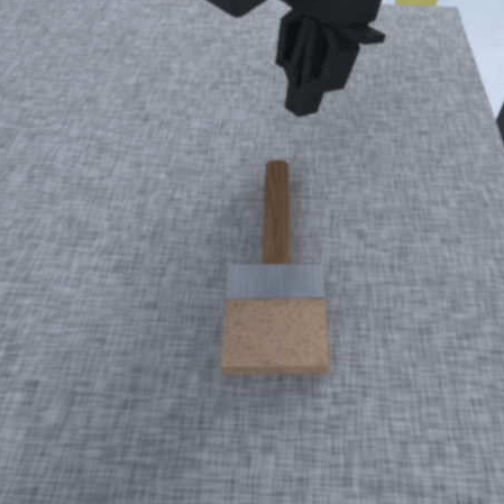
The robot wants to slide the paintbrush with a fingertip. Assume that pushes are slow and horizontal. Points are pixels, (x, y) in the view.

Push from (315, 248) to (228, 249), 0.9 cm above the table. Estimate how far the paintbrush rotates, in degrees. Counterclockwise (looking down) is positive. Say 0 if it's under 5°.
39
